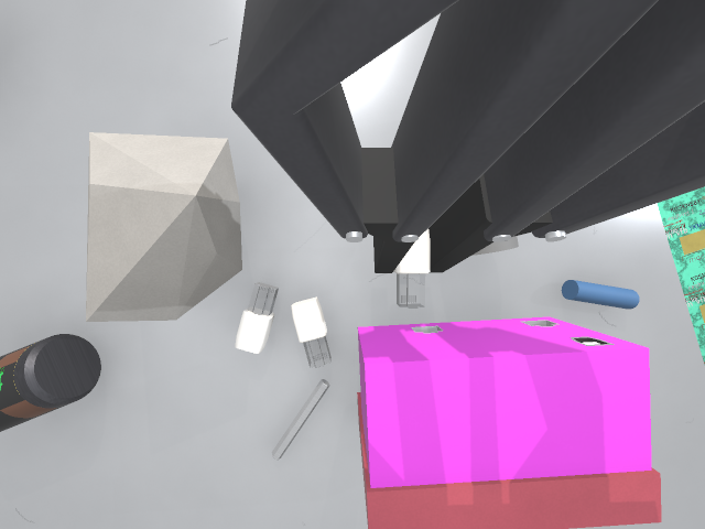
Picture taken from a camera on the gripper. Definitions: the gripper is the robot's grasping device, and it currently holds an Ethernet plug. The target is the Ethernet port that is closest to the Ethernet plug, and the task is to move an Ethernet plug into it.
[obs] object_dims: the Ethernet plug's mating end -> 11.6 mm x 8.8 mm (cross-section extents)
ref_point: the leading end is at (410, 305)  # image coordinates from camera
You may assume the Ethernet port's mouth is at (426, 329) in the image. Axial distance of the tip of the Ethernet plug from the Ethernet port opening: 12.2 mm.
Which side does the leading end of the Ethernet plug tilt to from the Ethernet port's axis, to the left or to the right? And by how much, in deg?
3° left

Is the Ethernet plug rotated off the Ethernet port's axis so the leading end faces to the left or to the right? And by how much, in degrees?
3° left

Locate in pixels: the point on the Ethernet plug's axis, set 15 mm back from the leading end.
(410, 272)

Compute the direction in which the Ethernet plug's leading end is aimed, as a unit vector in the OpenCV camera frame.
[0.00, 1.00, 0.05]

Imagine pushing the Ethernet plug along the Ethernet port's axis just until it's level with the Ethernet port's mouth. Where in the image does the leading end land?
(411, 331)

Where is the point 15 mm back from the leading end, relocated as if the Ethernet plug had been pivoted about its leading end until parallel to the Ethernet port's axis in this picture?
(408, 272)
